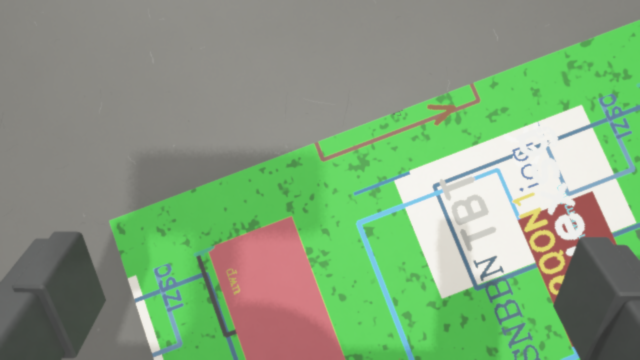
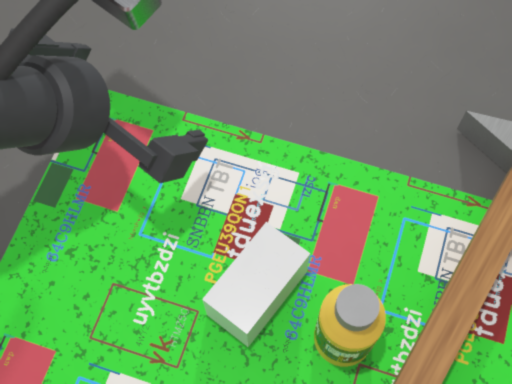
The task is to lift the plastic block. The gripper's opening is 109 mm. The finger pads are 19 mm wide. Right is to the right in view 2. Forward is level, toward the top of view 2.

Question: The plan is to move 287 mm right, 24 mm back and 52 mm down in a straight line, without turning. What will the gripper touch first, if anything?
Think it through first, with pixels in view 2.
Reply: Path of the gripper's tip: (137, 100) to (506, 159)
Height above the table: 86 mm to 34 mm
Nothing is in the way.
Answer: Nothing
